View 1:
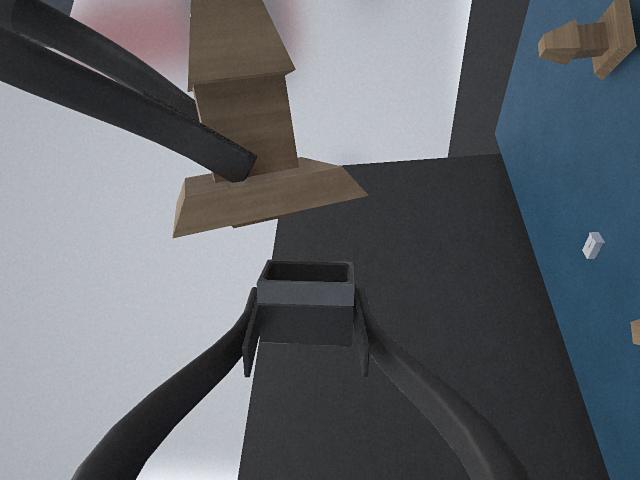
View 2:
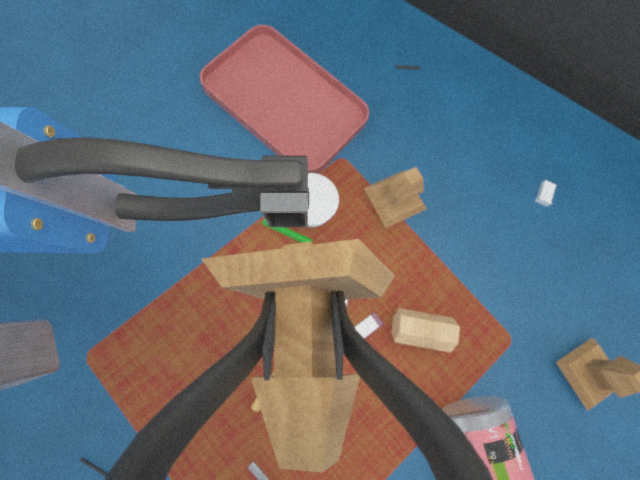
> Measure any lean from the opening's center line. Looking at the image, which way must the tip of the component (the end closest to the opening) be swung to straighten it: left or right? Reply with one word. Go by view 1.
left
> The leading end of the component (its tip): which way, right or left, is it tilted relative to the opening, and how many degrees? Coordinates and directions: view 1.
Right, 8°
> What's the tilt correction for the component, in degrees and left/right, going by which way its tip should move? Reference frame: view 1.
8° left
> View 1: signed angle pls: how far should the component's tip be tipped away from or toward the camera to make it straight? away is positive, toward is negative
+2°
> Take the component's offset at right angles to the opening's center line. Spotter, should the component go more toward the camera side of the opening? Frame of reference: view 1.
Yes
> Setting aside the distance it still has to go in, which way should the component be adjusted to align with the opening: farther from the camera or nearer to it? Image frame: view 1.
Nearer
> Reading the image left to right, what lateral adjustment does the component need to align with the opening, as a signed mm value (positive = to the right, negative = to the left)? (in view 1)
+14.9 mm
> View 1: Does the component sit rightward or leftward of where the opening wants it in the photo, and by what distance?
Leftward, 14.9 mm
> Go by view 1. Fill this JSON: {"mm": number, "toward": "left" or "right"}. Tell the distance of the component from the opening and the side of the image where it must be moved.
{"mm": 14.9, "toward": "right"}
